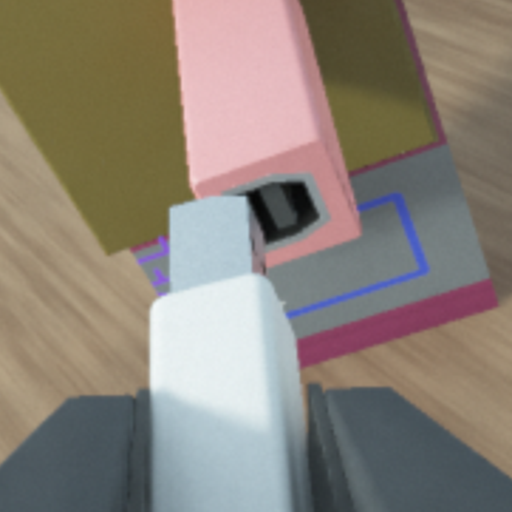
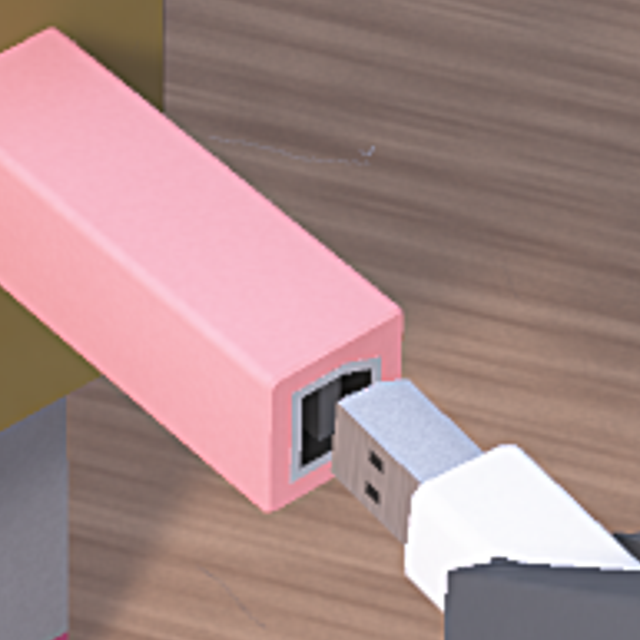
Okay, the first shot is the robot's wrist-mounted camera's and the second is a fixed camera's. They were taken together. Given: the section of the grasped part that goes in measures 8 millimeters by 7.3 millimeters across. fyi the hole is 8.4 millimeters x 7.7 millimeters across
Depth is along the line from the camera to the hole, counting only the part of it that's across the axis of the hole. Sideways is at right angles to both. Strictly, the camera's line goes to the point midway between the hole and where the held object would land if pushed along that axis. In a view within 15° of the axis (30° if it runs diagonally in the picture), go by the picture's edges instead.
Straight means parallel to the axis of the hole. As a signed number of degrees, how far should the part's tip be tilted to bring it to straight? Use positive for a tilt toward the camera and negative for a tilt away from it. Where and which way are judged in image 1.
-2.6°
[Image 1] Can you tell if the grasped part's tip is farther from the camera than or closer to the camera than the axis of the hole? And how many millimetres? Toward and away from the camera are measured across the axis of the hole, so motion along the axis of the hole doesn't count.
closer, 7.4 mm
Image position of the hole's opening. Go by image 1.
(279, 210)
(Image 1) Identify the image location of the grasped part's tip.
(219, 224)
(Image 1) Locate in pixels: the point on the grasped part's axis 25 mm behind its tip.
(231, 443)
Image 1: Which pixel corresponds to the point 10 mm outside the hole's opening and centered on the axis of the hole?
(291, 275)
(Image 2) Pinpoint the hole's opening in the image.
(335, 413)
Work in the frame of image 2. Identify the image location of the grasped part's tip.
(367, 418)
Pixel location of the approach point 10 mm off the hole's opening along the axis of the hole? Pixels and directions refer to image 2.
(414, 478)
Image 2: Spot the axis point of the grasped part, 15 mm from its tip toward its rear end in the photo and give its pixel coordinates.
(481, 529)
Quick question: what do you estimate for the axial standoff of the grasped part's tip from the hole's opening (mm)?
8.8 mm
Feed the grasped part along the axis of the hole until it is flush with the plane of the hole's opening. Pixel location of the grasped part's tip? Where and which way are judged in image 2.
(297, 360)
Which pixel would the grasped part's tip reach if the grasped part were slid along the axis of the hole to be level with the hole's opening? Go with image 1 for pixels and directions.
(212, 167)
